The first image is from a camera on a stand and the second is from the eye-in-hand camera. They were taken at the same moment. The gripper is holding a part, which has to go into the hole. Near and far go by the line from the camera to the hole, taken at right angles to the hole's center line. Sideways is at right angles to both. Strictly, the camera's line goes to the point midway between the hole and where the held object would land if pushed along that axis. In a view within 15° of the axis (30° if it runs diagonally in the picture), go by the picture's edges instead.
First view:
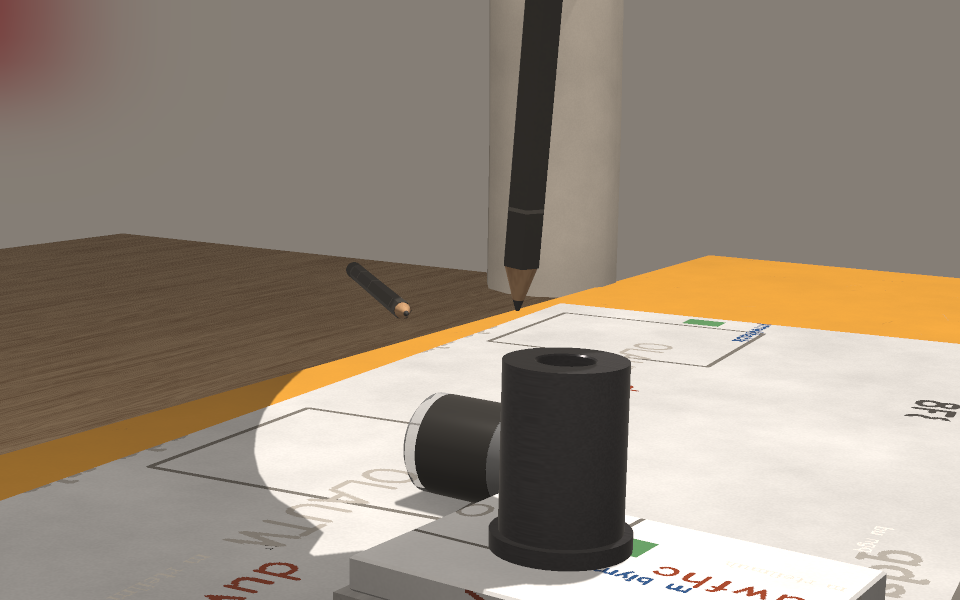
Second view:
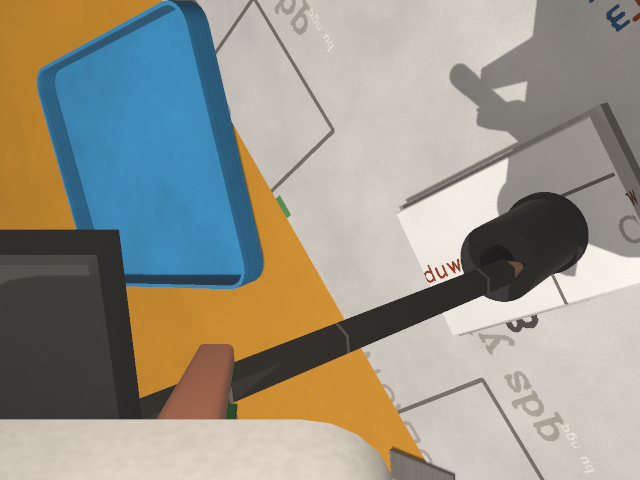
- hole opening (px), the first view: [566, 360]
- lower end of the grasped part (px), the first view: [517, 310]
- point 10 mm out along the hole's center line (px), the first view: [568, 314]
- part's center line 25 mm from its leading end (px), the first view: [526, 200]
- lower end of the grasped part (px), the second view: [524, 264]
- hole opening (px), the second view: [496, 263]
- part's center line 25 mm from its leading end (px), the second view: [474, 284]
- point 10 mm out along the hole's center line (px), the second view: [482, 272]
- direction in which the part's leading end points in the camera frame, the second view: [0.77, -0.21, 0.60]
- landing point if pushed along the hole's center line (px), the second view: [535, 256]
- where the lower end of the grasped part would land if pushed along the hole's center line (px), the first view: [516, 349]

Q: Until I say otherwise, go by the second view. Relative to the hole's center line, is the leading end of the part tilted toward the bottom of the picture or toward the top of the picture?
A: down

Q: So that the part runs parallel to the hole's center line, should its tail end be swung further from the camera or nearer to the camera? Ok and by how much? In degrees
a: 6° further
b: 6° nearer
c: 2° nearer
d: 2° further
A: b

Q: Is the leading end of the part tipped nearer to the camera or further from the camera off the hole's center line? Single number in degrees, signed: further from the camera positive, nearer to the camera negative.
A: -6

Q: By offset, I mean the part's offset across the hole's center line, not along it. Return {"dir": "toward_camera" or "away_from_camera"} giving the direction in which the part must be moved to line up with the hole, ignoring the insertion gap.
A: {"dir": "away_from_camera"}

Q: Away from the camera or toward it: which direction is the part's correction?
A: Away from the camera.
